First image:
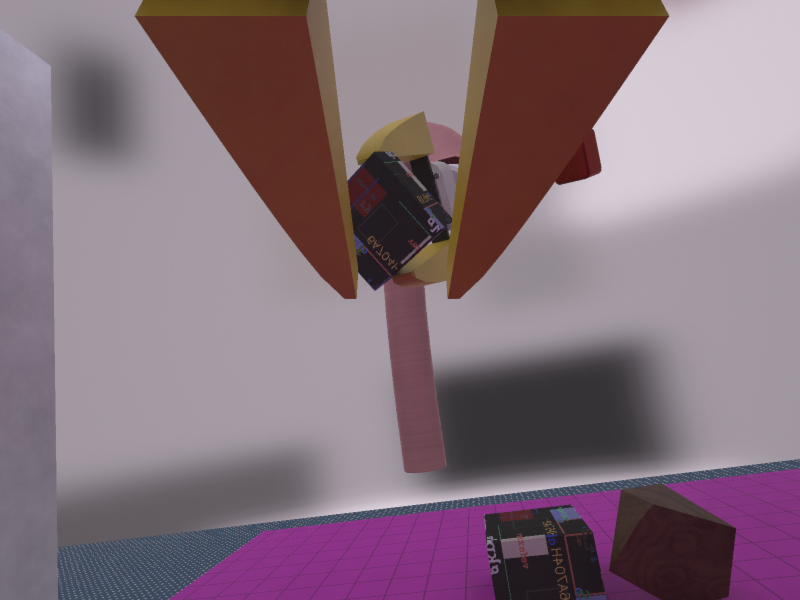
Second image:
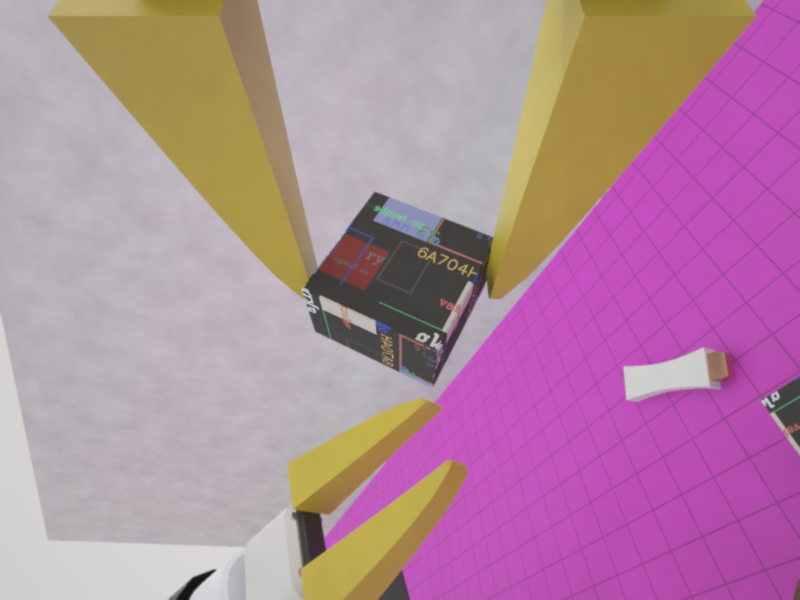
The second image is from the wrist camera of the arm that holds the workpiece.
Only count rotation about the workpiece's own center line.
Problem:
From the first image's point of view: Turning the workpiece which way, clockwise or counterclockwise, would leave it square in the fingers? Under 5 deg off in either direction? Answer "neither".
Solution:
clockwise

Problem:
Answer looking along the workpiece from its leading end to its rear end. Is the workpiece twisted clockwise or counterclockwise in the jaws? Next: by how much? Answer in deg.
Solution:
counterclockwise, 27.4 deg

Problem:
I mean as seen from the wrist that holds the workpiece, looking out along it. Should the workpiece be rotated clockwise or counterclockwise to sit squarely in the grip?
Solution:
counterclockwise
